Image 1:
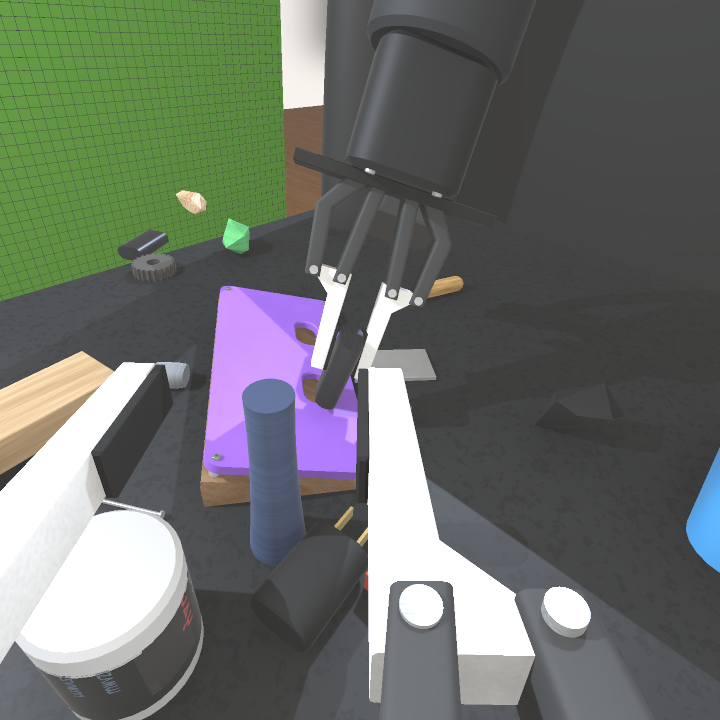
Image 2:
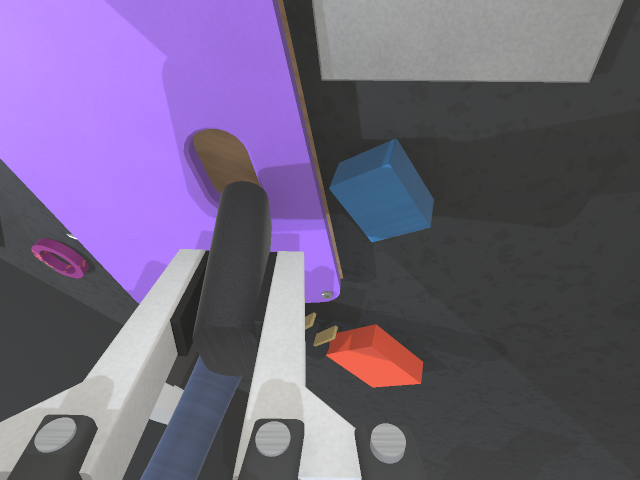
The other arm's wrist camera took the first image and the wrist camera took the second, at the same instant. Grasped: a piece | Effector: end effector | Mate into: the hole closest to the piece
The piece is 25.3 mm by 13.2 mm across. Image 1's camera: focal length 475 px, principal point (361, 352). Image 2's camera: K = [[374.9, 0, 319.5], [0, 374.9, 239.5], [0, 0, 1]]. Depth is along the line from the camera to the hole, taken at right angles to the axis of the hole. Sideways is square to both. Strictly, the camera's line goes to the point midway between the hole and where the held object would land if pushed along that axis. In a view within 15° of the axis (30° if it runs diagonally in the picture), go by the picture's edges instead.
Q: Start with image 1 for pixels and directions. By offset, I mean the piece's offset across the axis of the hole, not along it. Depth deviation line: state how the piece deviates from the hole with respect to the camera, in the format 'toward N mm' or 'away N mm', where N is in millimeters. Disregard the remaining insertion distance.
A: toward 9.8 mm
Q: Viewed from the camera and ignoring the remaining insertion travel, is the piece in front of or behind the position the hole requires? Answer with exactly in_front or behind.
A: in_front
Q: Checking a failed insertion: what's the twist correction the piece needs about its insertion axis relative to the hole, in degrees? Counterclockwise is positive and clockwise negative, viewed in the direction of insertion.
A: 11°
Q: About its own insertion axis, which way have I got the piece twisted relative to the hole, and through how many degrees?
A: Clockwise, through 11 degrees.
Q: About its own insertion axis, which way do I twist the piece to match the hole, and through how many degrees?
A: Counterclockwise, through 11 degrees.
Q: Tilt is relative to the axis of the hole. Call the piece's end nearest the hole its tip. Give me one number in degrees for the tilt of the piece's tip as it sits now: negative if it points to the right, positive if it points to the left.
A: +5°
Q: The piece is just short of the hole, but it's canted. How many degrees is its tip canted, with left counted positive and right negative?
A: +5°
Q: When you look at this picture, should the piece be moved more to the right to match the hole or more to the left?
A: left
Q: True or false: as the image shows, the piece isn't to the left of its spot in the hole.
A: True
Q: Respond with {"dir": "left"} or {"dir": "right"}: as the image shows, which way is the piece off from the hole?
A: {"dir": "right"}
